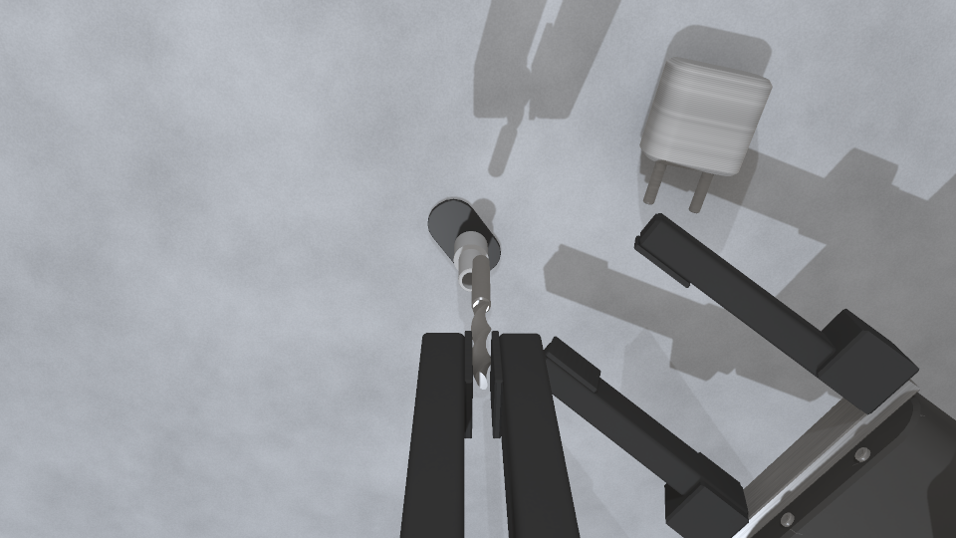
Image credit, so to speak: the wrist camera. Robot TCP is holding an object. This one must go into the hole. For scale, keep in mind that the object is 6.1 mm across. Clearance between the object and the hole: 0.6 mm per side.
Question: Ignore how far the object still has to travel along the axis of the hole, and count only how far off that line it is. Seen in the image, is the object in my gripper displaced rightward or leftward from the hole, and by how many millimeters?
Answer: Rightward, 4 mm
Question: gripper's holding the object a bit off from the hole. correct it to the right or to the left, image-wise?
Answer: to the left
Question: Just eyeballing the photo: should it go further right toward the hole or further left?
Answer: It should go further left.
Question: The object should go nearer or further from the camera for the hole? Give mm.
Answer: Further, 12 mm.
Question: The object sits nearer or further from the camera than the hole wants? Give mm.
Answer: Nearer, 12 mm.
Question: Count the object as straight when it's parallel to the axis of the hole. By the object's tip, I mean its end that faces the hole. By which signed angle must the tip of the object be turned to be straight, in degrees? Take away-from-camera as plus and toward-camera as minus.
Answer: +1.8°
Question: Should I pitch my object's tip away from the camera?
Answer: Yes.
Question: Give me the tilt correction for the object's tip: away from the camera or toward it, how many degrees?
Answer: Away from the camera, 1.8°
